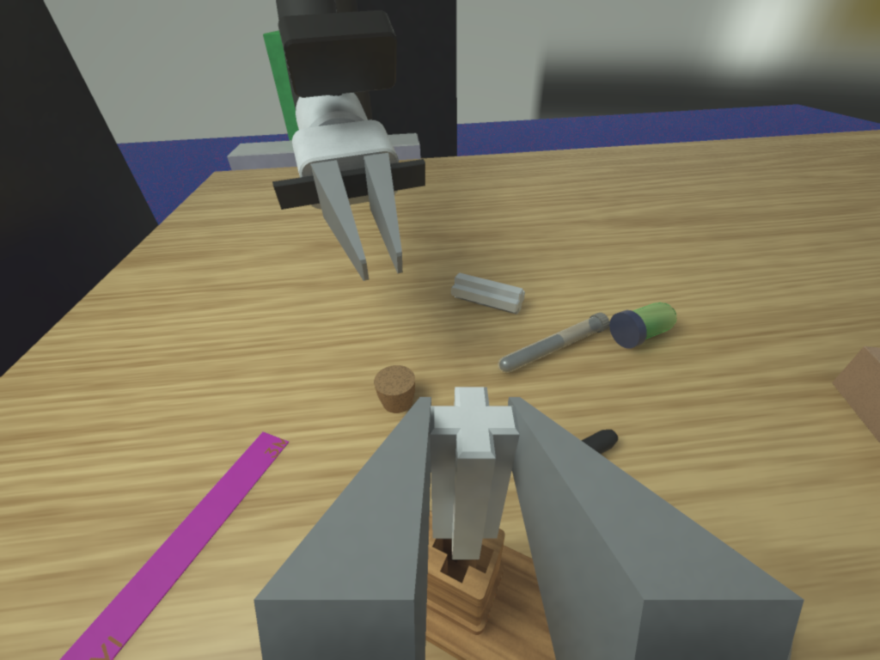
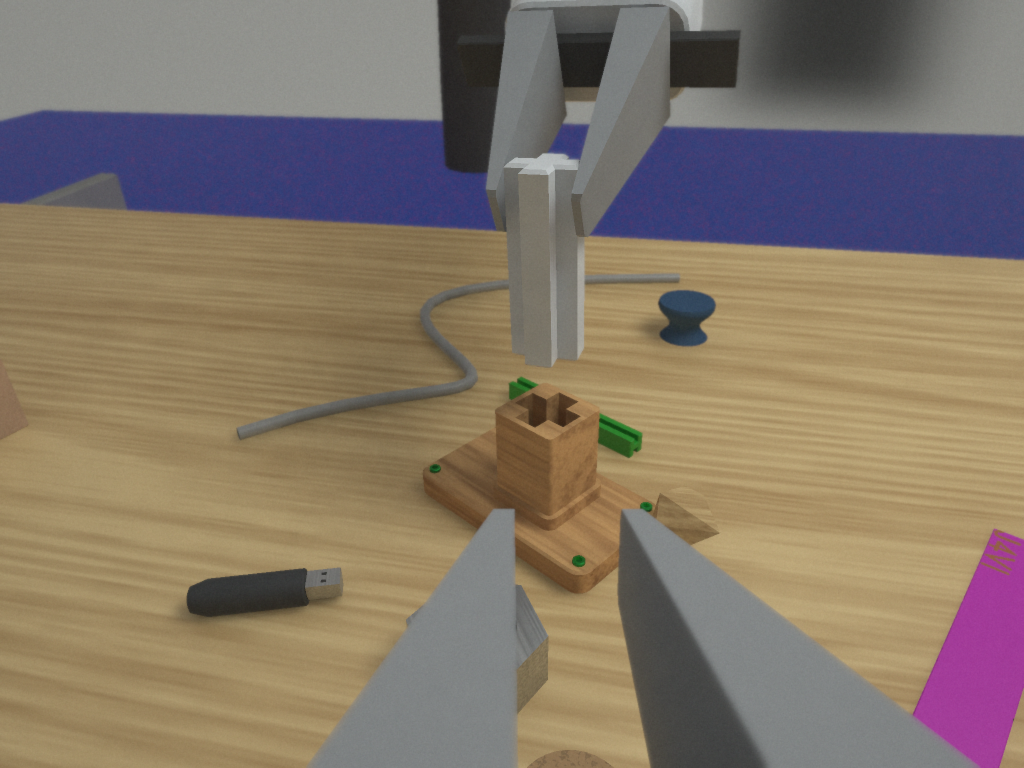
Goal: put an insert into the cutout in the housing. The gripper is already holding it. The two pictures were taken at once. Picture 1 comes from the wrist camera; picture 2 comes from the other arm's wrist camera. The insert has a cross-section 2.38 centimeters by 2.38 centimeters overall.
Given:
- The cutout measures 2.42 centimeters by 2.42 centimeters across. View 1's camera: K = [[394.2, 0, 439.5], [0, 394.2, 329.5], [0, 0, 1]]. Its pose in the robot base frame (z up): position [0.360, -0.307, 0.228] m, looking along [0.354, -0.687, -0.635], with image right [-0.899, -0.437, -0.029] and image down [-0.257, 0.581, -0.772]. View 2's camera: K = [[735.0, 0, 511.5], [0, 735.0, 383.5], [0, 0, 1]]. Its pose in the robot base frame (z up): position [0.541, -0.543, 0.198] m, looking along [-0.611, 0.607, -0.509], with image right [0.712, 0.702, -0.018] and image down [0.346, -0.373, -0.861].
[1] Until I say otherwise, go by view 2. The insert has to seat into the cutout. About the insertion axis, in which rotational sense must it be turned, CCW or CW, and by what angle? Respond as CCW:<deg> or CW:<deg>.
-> CW:26
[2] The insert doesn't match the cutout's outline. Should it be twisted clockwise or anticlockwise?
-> clockwise
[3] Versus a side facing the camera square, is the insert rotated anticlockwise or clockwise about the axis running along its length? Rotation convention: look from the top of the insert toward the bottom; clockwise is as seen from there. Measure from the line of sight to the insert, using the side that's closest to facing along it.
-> Clockwise
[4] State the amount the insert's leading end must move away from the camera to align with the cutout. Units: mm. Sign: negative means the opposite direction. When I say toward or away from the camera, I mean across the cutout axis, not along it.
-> -1.3
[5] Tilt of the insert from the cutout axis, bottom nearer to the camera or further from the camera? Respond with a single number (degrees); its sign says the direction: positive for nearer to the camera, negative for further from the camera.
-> 1
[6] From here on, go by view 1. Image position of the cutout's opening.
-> [462, 548]
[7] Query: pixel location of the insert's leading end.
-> [464, 526]
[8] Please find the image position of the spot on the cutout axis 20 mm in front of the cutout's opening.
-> [463, 526]
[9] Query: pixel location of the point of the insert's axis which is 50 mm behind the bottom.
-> [470, 452]
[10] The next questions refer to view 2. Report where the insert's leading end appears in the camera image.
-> [548, 353]
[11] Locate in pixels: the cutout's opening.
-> [547, 409]
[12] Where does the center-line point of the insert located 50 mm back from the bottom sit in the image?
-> [545, 215]
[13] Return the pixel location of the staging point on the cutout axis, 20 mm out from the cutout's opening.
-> [547, 362]
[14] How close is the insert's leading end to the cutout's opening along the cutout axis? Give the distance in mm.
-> 22.9 mm
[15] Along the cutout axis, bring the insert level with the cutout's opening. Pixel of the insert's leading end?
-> [547, 407]
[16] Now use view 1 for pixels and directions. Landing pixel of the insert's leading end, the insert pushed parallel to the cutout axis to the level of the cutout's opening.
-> [463, 551]
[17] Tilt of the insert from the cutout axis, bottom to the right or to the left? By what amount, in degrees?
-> Left, 2°
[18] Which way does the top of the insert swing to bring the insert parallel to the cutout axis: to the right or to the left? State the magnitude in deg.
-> Left, 2°
